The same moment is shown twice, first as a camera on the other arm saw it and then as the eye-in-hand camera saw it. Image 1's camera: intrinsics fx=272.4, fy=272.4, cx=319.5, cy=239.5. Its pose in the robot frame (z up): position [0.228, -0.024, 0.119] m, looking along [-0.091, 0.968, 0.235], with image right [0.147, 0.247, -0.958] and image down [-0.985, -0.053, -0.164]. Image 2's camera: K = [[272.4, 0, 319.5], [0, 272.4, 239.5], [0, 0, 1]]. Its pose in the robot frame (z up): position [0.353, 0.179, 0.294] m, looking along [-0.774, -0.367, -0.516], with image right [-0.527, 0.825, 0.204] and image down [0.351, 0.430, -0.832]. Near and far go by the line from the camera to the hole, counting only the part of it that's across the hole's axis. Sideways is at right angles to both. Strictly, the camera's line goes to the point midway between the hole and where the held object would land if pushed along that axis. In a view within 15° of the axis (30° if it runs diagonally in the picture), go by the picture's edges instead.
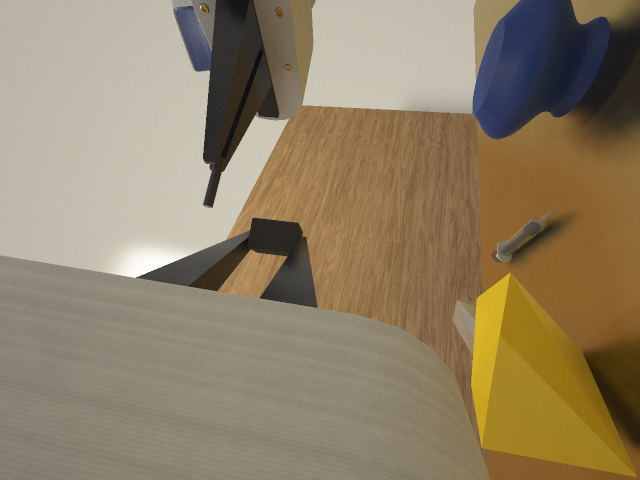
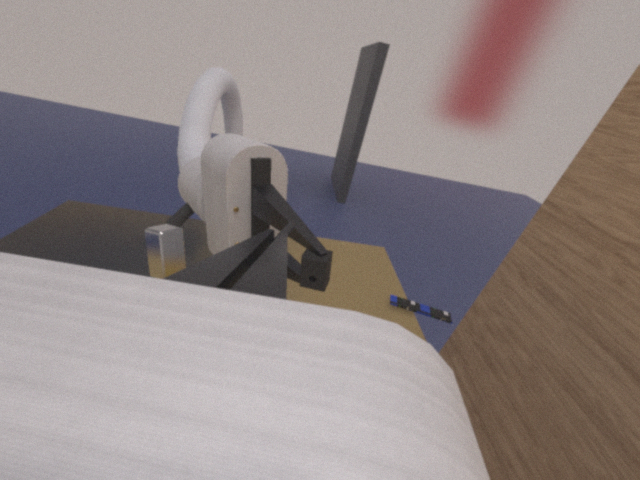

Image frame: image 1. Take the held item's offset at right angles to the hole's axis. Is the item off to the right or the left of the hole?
It's off to the left.
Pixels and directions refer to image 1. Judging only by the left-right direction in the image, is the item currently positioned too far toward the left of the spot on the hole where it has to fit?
Yes
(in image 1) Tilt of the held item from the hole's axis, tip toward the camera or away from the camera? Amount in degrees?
toward, 1.0 degrees
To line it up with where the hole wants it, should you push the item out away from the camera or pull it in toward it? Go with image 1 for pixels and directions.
Push out
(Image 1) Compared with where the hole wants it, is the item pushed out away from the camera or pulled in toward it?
Pulled in
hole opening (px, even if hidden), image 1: (285, 225)
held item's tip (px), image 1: (207, 206)
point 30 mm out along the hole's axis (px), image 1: (293, 175)
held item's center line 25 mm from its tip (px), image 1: (219, 162)
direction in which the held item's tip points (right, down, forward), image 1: [-0.15, 0.96, -0.22]
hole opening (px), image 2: (312, 279)
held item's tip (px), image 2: (291, 225)
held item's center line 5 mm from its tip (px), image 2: (289, 228)
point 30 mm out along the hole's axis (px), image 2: (297, 305)
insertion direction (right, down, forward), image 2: [0.27, -0.39, 0.88]
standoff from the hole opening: 0.9 mm
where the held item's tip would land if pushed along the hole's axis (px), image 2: (292, 224)
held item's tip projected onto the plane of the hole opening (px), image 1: (207, 208)
